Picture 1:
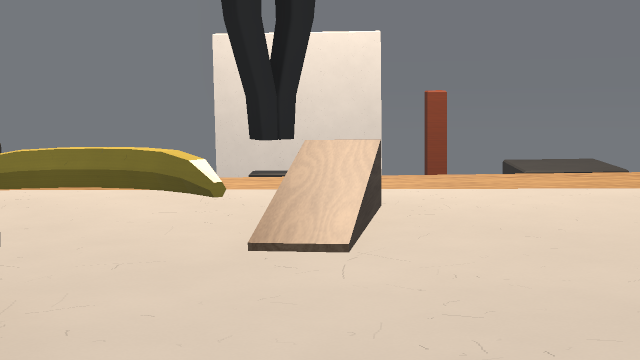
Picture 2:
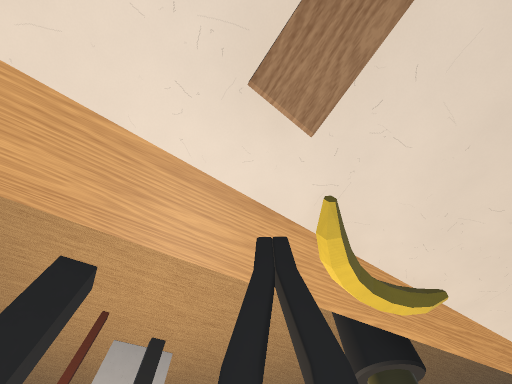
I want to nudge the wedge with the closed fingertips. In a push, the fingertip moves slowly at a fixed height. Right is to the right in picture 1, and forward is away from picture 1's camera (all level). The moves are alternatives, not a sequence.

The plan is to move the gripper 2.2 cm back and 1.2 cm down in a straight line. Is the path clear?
Yes.

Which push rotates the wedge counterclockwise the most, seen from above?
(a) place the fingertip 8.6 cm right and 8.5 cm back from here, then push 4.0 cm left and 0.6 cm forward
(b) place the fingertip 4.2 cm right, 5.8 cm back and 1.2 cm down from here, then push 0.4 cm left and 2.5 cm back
(a)

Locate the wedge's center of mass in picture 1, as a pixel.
(330, 194)

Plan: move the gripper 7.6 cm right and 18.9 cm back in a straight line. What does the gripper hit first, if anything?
The wedge

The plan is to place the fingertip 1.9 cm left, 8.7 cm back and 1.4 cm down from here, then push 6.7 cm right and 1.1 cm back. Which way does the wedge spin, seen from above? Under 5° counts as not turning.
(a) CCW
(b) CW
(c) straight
b

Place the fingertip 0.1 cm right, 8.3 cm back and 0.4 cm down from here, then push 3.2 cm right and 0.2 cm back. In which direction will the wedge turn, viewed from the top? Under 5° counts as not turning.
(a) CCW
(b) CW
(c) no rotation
b

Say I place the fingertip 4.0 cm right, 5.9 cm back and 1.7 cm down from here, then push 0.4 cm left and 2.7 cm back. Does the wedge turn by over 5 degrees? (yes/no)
no

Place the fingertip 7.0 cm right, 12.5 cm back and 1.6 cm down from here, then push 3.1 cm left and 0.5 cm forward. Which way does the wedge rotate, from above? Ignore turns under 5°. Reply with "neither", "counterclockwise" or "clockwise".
neither

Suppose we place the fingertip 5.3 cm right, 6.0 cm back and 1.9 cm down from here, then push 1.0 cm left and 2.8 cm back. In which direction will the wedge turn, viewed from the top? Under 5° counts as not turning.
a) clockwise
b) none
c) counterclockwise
b

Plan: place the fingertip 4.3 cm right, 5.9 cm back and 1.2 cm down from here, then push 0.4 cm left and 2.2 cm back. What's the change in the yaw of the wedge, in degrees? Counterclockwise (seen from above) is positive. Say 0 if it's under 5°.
0

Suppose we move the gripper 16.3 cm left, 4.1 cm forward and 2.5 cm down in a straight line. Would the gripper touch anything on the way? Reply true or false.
true
